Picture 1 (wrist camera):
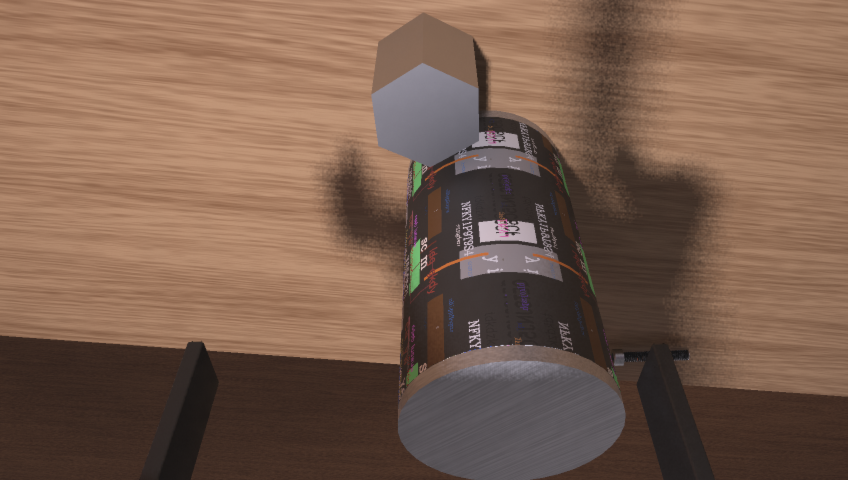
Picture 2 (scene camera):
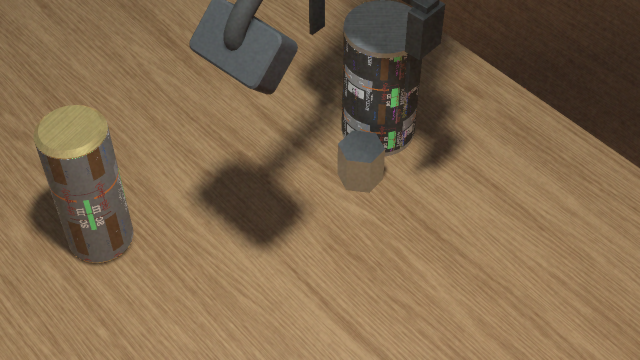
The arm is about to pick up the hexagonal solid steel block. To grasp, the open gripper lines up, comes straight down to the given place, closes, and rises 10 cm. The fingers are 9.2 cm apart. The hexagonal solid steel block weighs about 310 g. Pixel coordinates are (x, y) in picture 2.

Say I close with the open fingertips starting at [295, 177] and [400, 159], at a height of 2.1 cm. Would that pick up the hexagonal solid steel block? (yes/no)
yes
